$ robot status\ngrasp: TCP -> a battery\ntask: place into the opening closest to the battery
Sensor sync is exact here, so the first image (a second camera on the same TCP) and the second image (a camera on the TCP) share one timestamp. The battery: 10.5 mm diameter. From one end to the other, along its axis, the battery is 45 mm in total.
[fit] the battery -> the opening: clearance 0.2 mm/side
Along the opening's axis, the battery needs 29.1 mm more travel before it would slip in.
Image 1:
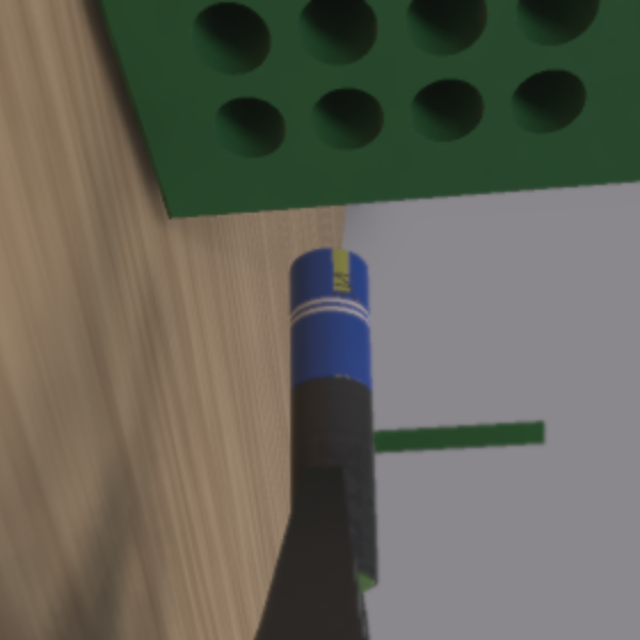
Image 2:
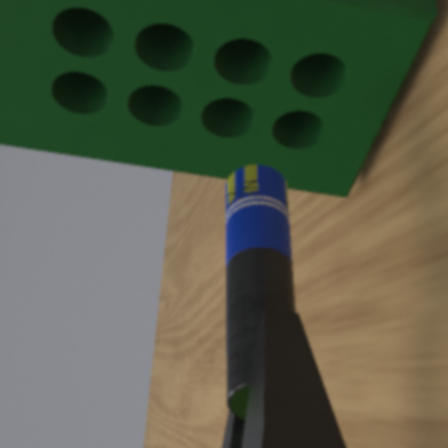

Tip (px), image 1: (329, 269)
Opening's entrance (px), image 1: (347, 119)
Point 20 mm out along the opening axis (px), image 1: (348, 219)
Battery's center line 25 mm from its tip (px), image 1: (331, 439)
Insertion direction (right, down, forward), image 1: [0.00, -0.88, 0.48]
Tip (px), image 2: (256, 187)
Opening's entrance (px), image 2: (243, 62)
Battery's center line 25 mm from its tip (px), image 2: (260, 299)
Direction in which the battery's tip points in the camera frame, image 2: [-0.03, -0.80, 0.59]
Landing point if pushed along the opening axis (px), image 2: (256, 65)
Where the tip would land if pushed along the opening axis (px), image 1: (329, 120)
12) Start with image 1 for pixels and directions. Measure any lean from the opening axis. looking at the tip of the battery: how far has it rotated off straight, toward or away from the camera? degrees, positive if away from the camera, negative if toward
-8°
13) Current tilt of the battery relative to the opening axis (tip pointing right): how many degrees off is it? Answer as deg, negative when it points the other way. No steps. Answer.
-1
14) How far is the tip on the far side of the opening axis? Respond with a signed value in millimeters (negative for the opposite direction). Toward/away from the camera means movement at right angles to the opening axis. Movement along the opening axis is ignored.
0.1
